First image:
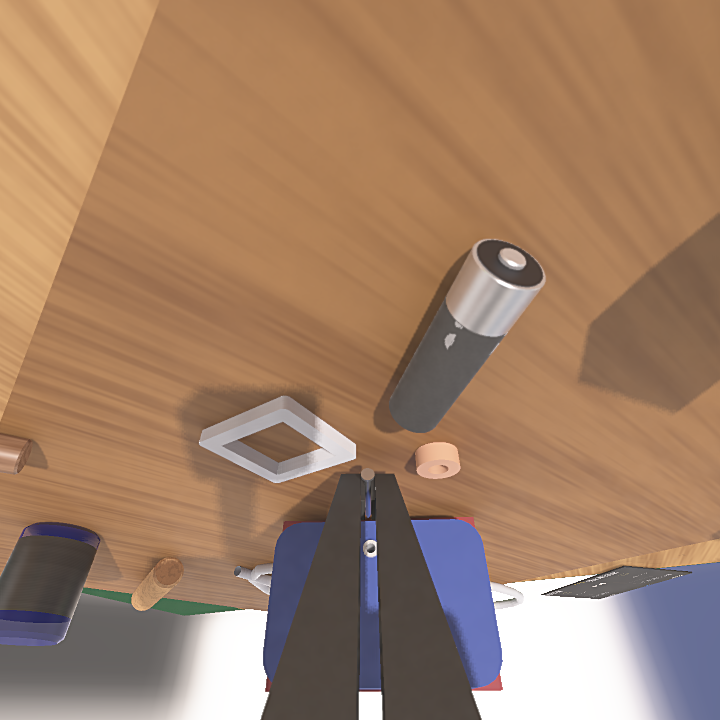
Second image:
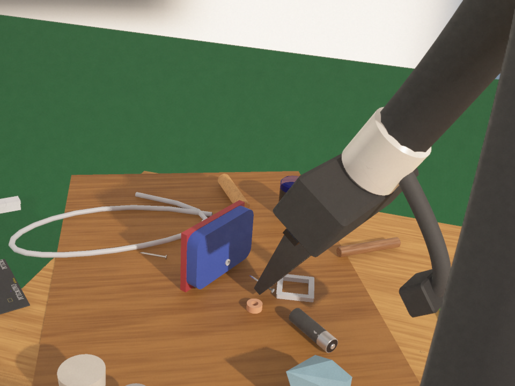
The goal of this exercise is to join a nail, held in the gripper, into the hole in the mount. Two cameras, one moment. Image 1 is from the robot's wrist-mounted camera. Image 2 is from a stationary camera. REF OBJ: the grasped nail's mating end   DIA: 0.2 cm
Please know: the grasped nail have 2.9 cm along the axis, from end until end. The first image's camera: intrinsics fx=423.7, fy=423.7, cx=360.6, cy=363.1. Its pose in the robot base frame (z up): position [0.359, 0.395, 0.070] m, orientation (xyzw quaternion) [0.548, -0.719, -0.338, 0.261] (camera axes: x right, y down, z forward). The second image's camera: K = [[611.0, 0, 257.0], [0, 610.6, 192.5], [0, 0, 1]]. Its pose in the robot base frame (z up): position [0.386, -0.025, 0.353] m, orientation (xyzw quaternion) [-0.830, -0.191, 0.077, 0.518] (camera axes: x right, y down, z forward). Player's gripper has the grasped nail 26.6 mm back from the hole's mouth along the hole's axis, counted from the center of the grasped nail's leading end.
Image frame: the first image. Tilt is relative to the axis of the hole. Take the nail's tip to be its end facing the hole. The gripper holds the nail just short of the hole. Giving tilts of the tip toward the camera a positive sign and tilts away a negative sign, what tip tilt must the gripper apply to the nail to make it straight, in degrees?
-8°
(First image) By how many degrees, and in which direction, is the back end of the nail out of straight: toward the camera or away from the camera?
8°, away from the camera
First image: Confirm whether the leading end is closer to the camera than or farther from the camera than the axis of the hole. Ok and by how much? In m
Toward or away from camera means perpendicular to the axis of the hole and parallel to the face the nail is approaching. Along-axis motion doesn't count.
farther, 0.0032 m
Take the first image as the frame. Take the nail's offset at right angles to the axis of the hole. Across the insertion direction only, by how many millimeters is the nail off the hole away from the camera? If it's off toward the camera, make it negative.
+3.2 mm
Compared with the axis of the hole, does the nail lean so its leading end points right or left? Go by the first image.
left
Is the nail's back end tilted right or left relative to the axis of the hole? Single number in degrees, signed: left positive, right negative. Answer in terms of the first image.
-3
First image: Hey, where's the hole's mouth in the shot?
x=370, y=548
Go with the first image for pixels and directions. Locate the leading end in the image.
x=368, y=517
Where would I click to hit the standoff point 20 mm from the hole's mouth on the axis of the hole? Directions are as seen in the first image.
x=368, y=532
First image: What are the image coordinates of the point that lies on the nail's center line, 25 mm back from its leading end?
x=367, y=480
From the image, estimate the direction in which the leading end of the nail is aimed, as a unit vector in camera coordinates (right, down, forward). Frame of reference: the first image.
[0.02, 0.74, 0.67]
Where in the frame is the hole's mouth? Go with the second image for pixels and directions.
x=228, y=262
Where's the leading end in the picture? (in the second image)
x=249, y=275
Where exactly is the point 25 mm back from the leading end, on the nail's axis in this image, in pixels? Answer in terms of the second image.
x=269, y=288
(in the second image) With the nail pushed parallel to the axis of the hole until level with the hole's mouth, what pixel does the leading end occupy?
x=228, y=265
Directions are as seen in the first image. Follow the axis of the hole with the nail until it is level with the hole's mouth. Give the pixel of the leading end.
x=370, y=540
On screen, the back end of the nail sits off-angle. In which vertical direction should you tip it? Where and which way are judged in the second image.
Up
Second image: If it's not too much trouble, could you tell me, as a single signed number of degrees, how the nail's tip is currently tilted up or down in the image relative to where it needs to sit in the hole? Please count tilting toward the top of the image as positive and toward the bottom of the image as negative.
+8°
